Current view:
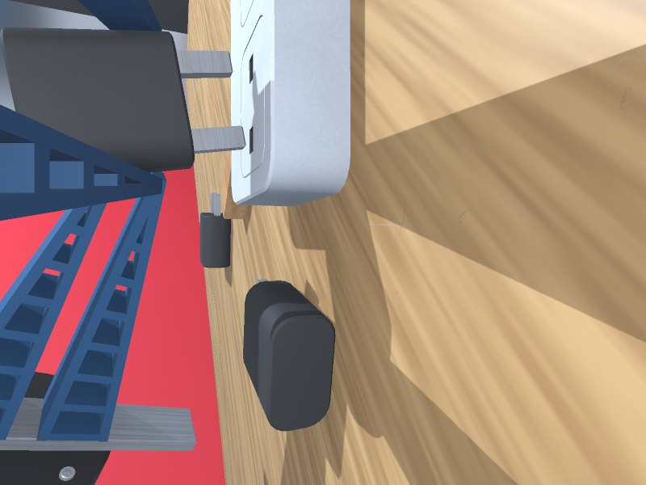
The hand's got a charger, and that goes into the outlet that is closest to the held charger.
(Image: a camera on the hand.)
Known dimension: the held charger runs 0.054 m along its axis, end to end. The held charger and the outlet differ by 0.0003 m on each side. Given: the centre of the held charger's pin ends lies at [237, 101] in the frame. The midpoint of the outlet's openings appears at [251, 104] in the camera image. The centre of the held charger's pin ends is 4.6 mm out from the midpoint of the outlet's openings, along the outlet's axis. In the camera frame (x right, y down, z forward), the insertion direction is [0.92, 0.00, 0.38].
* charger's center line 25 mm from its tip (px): [148, 104]
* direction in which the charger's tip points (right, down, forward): [0.91, -0.18, 0.39]
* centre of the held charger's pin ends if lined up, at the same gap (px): [236, 102]
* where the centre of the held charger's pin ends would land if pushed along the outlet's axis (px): [252, 103]

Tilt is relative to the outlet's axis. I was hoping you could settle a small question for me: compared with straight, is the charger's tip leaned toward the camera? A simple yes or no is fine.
No

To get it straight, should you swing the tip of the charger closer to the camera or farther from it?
closer

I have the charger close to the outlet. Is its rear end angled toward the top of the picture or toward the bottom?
Bottom

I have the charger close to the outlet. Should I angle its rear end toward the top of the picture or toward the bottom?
Top

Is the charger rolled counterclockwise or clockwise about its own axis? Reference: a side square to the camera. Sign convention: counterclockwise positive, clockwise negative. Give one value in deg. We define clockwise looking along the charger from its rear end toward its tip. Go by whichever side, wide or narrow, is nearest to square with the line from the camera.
18

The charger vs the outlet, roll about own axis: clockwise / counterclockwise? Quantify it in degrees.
0°
